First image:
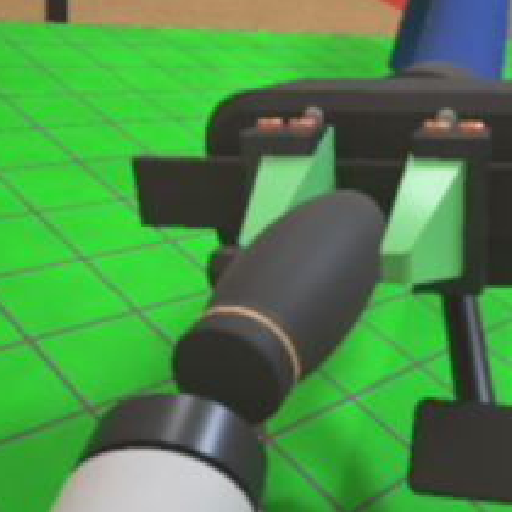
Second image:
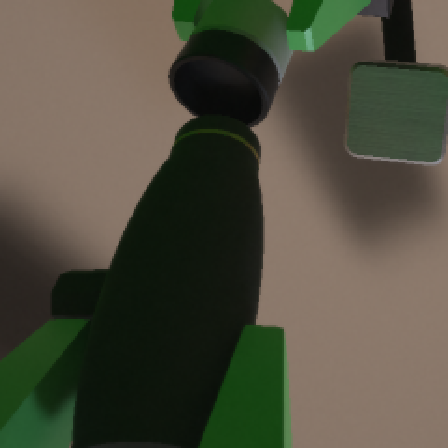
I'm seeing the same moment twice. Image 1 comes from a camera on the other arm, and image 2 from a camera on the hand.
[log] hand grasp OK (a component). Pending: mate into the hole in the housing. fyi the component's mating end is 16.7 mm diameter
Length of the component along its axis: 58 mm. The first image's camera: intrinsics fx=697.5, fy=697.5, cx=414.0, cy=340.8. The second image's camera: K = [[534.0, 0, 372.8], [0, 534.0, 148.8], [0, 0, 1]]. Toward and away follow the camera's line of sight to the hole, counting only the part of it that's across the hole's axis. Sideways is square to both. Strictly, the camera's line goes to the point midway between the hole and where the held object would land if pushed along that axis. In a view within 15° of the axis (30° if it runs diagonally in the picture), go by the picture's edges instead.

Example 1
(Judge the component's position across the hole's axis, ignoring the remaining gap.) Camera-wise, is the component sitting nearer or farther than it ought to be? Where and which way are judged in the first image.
nearer

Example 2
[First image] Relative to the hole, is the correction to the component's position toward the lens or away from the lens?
Away from the lens

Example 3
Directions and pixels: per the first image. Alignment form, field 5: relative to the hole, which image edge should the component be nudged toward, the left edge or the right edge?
Left edge

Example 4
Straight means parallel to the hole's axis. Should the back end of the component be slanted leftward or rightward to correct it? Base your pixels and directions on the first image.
It should be slanted leftward.
